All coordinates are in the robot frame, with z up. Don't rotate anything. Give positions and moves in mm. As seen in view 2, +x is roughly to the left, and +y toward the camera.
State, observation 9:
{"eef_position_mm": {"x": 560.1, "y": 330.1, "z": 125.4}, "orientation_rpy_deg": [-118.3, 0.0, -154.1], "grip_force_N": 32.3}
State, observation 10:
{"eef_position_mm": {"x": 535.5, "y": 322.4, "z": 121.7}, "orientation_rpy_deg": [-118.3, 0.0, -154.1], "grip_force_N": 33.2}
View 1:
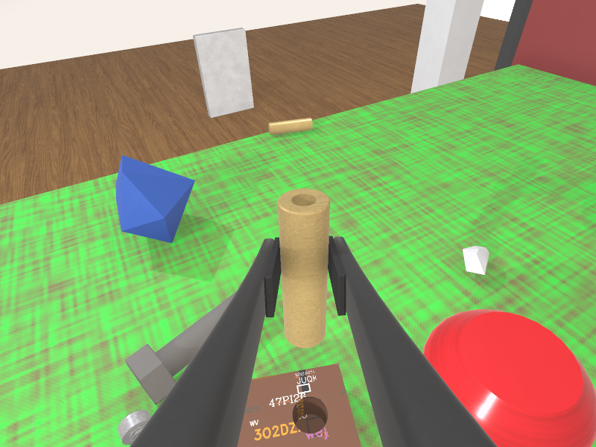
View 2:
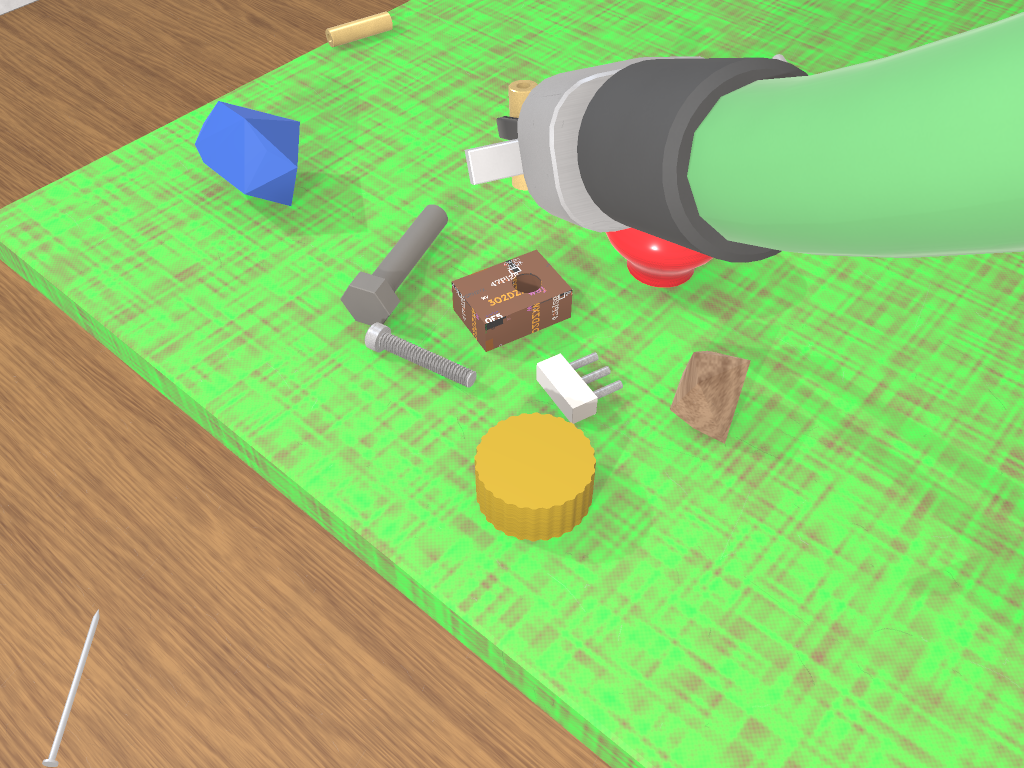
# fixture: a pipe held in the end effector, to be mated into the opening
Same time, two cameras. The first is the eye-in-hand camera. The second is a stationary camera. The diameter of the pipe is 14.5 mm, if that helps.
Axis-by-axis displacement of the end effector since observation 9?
{"x": -24.6, "y": -7.7, "z": -3.7}

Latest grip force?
33.2 N

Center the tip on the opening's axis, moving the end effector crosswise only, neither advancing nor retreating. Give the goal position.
{"x": 534.4, "y": 321.9, "z": 121.7}
